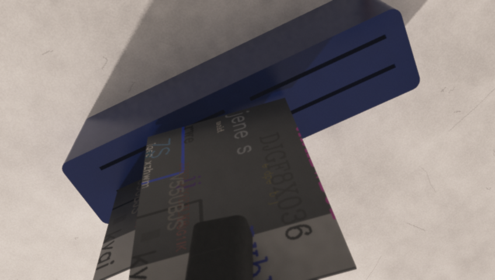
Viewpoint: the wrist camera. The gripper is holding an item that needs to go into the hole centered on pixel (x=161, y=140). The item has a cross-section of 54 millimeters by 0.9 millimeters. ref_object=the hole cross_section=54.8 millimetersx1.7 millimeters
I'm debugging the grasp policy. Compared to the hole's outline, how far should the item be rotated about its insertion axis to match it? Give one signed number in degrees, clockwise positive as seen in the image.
-10°
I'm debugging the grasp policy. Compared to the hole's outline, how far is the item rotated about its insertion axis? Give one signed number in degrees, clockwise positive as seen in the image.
10°
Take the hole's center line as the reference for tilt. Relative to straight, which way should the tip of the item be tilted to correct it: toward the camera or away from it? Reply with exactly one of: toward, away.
away
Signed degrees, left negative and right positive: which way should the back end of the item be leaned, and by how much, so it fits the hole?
-2°
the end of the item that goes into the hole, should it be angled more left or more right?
right
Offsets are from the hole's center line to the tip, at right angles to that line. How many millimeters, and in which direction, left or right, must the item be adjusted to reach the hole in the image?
20.5 mm, left
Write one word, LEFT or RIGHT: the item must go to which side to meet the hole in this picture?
LEFT
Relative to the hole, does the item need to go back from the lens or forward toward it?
Back from the lens, 11.8 mm.
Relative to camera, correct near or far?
Far
